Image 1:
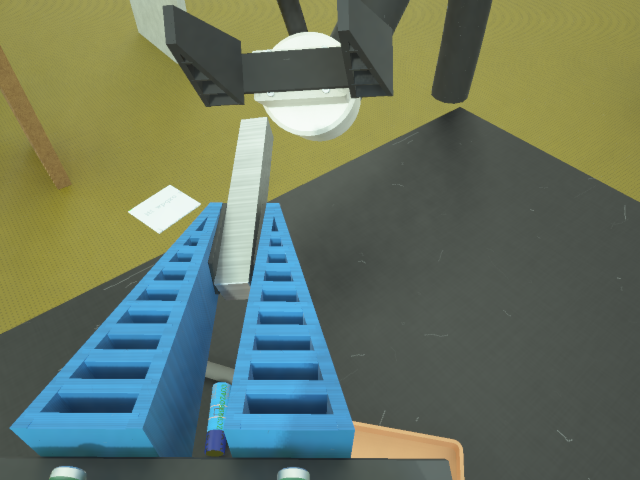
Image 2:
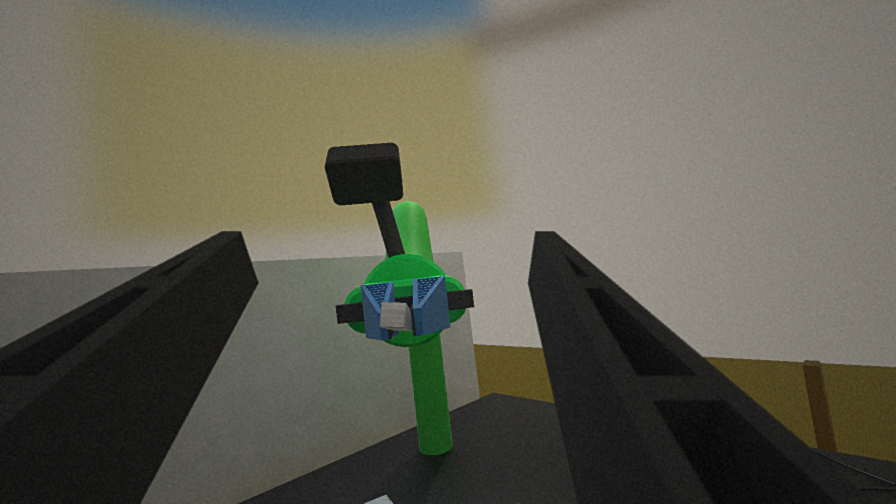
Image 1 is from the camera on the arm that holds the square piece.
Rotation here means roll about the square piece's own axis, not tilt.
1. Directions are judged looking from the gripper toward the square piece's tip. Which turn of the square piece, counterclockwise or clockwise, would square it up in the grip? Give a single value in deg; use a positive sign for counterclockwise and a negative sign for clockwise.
-9
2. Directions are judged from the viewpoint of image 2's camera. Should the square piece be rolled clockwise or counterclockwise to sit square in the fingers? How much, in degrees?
Counterclockwise, 9 degrees
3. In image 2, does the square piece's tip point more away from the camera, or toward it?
Toward
